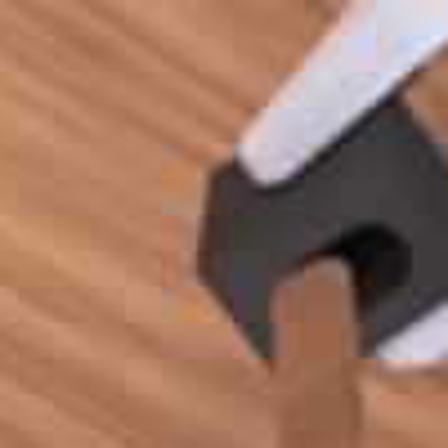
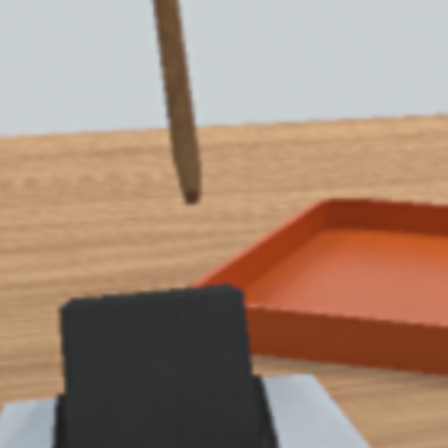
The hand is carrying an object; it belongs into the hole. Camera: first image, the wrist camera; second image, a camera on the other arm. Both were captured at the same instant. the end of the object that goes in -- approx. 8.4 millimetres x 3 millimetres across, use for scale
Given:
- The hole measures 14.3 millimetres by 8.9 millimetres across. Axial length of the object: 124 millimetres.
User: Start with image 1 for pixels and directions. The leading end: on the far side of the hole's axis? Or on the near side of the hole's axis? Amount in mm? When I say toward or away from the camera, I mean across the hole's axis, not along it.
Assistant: Near side, 4.4 mm
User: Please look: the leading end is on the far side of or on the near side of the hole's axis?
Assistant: Near side
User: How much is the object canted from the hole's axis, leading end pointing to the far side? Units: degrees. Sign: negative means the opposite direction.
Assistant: -1
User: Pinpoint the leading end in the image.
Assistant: [310, 275]
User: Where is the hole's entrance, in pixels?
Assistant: [350, 275]
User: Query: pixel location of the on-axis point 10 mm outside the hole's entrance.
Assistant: [352, 303]
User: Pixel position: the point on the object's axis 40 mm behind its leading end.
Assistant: [319, 419]
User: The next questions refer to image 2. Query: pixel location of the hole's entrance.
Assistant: [149, 315]
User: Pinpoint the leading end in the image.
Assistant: [191, 197]
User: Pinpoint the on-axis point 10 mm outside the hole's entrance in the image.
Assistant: [141, 228]
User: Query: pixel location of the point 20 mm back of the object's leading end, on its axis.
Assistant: [170, 36]
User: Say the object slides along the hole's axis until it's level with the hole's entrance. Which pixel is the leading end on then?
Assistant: [203, 313]
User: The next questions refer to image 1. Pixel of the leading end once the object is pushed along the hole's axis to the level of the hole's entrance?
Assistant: [310, 238]
